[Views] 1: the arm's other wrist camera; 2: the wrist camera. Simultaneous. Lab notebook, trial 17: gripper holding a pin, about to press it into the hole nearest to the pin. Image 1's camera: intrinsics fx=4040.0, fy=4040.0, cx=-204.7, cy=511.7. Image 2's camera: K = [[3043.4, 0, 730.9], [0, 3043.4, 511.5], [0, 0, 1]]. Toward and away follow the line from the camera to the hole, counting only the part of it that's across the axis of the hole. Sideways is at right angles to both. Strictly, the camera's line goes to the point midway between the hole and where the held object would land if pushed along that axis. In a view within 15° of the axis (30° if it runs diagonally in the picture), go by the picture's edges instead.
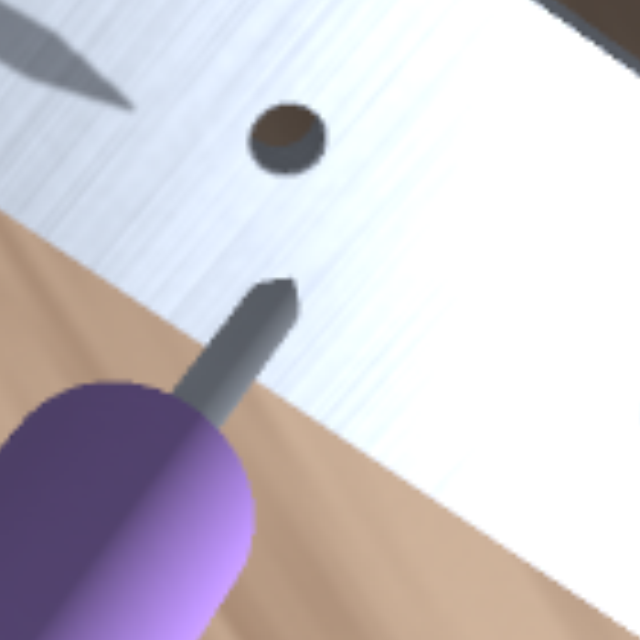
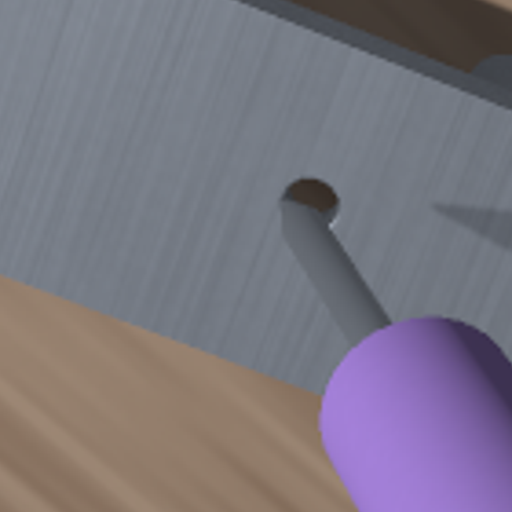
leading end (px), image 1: (290, 281)
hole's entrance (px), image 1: (287, 140)
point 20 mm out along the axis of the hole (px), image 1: (343, 334)
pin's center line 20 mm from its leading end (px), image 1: (174, 438)
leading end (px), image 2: (287, 202)
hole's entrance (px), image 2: (310, 205)
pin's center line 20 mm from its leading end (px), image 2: (380, 347)
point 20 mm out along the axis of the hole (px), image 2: (265, 345)
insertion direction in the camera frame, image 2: [0.00, -0.46, 0.89]
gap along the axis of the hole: 0.79 cm
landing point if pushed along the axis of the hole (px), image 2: (304, 152)
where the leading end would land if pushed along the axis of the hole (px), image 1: (271, 207)
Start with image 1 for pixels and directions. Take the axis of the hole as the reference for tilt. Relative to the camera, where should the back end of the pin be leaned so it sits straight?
Away from the camera
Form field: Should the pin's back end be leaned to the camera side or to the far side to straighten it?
The back end should be leaned 12° to the far side.
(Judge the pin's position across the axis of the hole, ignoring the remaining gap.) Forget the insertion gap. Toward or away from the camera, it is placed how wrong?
Too far away from the camera
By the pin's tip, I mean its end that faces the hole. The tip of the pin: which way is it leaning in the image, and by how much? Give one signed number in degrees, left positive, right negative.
-17°
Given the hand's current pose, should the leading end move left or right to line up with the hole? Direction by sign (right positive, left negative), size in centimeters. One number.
0.15
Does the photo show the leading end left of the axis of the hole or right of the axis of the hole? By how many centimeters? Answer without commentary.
0.15 cm left
